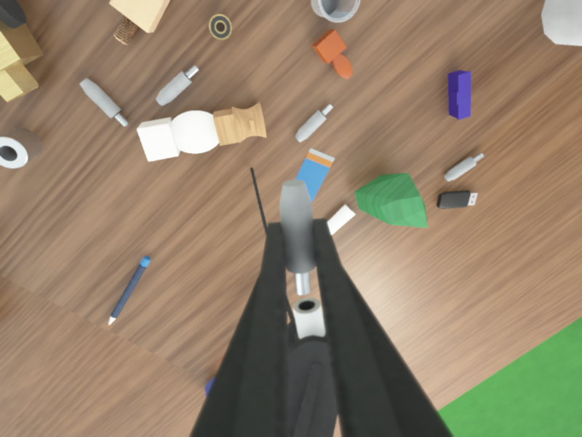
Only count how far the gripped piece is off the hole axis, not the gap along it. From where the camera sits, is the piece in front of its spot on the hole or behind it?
behind
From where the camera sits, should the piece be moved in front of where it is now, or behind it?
in front
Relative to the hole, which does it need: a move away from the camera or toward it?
toward
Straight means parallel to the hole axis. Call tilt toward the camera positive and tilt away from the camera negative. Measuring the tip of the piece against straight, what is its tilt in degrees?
-4°
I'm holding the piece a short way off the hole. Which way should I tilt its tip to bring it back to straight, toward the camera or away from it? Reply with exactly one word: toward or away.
toward
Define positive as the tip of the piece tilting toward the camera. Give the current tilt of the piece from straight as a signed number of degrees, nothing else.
-4
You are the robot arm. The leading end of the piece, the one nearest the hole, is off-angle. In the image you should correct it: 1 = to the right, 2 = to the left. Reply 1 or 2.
1
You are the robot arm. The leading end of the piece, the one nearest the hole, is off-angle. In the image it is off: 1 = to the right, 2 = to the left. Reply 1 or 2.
2
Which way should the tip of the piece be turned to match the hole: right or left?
Right
